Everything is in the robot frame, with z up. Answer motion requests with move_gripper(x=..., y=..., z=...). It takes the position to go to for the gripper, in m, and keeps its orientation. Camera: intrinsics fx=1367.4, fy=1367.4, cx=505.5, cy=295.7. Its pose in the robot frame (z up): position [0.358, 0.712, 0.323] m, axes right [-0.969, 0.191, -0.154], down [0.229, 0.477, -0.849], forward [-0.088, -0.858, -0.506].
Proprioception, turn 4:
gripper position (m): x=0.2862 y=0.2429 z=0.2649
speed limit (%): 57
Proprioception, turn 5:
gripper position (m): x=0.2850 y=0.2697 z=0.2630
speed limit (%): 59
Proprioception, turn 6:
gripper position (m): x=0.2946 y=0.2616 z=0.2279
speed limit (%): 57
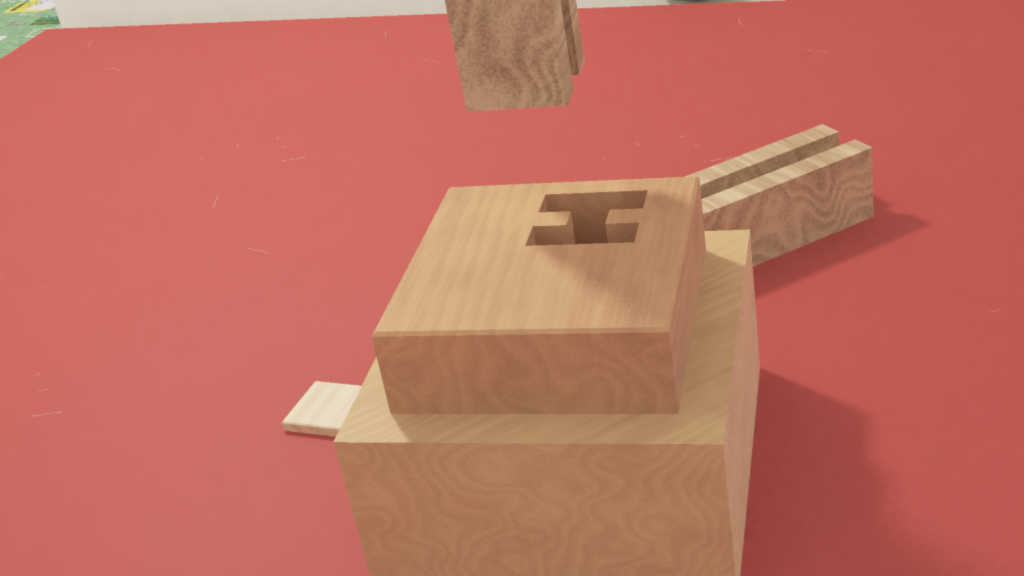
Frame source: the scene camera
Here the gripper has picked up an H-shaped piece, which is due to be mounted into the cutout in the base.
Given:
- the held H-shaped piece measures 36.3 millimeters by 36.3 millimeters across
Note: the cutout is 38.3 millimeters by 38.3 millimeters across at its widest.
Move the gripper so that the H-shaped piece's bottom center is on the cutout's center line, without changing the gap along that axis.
move_gripper(x=0.2847, y=0.2907, z=0.2279)

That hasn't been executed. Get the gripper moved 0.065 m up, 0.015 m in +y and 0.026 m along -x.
move_gripper(x=0.2686, y=0.2766, z=0.2929)

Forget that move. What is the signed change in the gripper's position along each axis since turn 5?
x=0.0096 y=-0.0081 z=-0.0351

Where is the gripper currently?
x=0.2946 y=0.2616 z=0.2279
